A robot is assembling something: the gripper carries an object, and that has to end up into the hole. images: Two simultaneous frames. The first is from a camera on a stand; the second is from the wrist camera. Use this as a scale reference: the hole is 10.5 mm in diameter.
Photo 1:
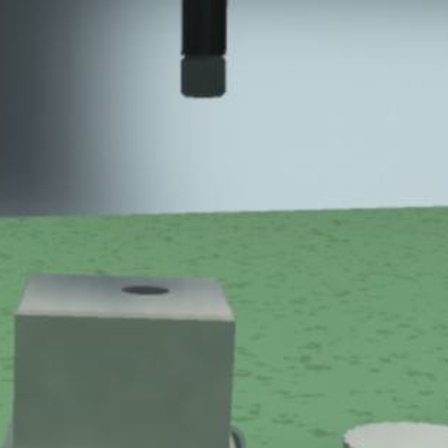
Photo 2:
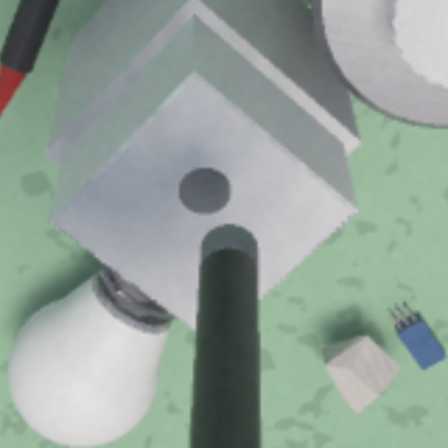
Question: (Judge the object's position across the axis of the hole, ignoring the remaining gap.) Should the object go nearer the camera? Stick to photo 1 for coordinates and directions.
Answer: Yes

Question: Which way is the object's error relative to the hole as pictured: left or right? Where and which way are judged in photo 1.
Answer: Right

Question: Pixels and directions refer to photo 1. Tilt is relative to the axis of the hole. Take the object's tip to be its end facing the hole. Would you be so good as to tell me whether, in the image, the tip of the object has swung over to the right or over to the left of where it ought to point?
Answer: It has swung 2° over to the right.

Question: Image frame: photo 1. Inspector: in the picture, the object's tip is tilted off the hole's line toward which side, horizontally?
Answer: Right
